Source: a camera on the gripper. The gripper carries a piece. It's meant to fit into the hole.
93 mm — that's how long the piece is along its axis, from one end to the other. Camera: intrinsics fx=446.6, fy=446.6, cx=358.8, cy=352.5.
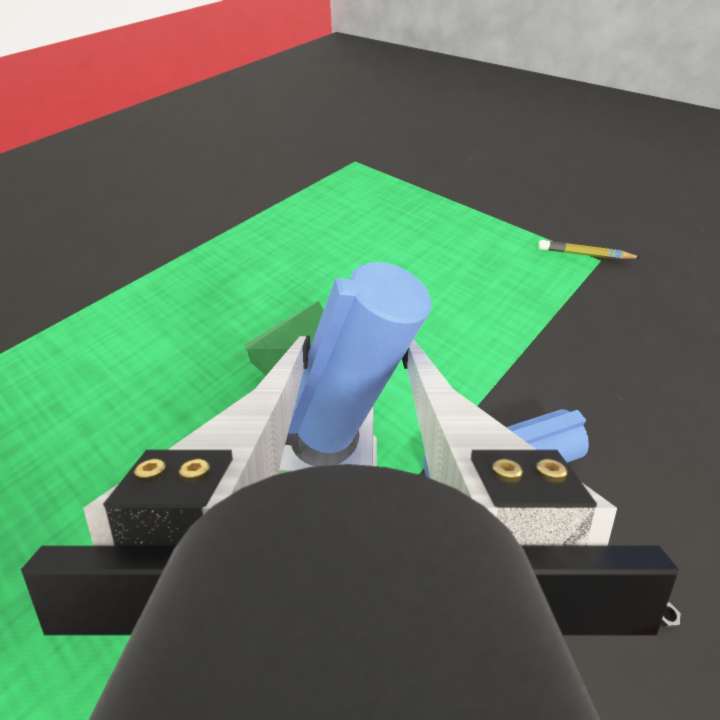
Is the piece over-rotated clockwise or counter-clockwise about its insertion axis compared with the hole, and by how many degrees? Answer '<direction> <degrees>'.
counter-clockwise 15.1

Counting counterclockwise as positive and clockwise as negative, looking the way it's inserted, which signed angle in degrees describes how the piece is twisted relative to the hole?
15.1°

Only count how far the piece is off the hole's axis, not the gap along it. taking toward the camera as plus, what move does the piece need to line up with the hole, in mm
+2.3 mm

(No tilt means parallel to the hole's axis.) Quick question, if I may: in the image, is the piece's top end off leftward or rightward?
It is off 18.7° rightward.

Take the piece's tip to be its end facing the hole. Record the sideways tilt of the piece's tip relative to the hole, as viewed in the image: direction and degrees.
Left, 18.7°

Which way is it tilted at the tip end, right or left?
left
